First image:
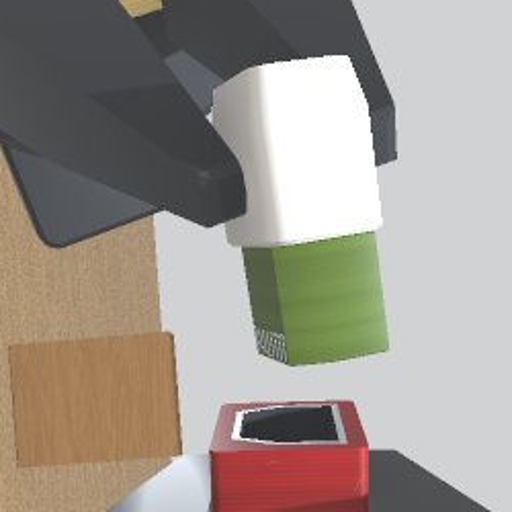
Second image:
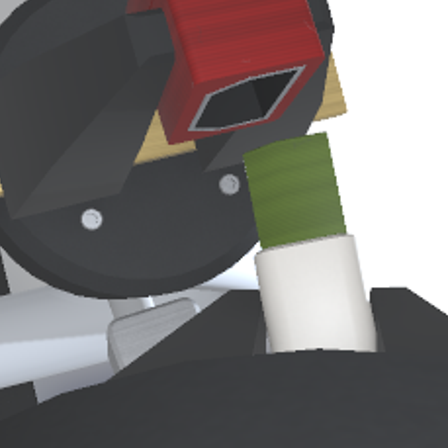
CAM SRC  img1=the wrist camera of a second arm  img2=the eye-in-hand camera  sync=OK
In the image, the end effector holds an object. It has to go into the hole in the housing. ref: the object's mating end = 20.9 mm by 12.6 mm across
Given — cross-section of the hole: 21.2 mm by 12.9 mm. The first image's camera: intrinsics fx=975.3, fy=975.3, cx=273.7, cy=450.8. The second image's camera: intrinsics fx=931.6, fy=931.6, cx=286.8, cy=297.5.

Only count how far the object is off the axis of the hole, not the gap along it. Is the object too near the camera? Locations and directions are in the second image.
No
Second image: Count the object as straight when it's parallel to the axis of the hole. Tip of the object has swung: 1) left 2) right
2
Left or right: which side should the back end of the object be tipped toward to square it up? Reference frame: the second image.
Right
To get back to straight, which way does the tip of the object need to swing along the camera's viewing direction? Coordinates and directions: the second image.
Toward the camera
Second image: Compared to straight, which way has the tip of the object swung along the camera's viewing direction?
Away from the camera
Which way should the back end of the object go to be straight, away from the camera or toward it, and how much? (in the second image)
Away from the camera, 2.4 degrees.
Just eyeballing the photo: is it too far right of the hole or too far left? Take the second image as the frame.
It's too far right.
